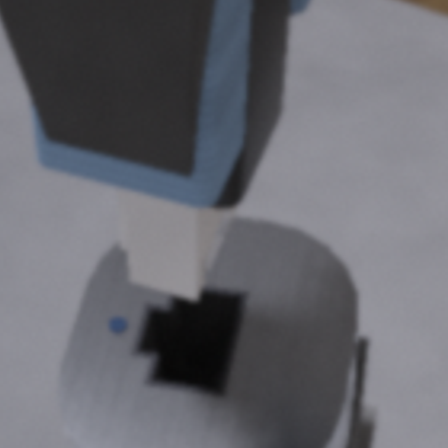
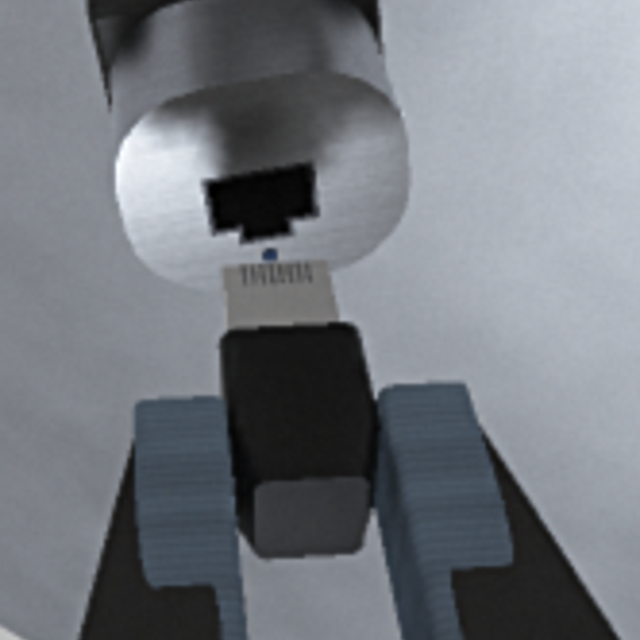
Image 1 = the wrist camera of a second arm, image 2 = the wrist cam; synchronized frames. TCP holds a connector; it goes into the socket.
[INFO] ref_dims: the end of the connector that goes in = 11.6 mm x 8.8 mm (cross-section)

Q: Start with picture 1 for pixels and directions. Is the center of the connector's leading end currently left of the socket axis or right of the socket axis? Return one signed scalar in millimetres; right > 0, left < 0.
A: -0.5
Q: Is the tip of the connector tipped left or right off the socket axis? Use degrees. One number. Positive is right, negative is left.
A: -3
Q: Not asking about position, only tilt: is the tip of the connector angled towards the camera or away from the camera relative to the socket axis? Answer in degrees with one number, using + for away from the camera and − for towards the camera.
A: 0
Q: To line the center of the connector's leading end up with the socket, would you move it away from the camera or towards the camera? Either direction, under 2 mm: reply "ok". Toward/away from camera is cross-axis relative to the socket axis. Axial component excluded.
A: ok
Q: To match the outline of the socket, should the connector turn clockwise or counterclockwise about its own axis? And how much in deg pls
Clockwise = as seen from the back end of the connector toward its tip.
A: 7° counterclockwise
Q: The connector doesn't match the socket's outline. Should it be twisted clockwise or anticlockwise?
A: anticlockwise
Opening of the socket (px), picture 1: x=197, y=337
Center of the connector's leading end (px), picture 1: x=184, y=246
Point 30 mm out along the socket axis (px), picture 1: x=179, y=143
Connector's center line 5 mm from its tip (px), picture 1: x=183, y=212
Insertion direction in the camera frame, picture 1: [-0.03, 0.52, 0.85]
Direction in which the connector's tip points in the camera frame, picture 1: [-0.08, 0.53, 0.84]
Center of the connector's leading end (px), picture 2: x=274, y=285
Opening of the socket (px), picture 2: x=261, y=199
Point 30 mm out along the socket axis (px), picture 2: x=295, y=377
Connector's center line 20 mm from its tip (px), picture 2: x=293, y=409
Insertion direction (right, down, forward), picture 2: [-0.09, -0.70, 0.70]
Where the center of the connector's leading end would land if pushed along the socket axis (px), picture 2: x=258, y=203
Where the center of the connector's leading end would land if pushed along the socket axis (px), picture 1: x=192, y=333
